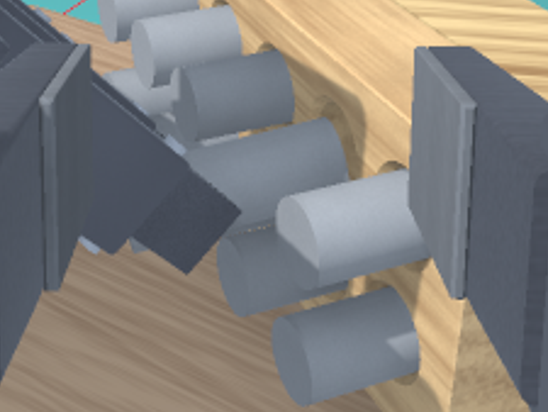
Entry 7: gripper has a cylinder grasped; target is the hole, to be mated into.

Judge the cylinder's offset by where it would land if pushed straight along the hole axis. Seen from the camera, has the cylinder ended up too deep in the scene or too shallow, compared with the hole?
Too shallow
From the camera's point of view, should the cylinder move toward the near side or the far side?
Toward the far side.
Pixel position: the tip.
(334, 157)
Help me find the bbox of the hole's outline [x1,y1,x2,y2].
[311, 103, 352, 186]
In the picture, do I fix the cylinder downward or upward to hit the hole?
Fix it upward in the picture.
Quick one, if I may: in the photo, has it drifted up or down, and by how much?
Down, 3.0 mm
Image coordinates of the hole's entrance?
(331, 145)
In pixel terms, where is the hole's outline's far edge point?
(314, 149)
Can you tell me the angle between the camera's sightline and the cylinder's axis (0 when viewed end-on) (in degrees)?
76
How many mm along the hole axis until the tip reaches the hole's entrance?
2.6 mm
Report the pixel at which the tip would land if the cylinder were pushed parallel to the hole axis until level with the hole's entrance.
(343, 155)
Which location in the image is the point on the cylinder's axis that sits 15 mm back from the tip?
(273, 173)
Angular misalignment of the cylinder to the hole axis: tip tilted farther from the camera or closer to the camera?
closer
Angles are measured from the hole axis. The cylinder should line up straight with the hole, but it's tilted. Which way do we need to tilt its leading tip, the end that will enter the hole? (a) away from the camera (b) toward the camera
a
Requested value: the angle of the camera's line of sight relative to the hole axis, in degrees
64
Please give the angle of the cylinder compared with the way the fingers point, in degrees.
59
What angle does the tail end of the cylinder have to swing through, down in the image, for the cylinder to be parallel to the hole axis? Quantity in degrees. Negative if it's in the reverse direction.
-2
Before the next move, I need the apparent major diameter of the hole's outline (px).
85
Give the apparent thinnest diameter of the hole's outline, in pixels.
37
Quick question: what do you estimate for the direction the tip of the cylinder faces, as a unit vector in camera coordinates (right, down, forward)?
[0.96, -0.23, 0.15]
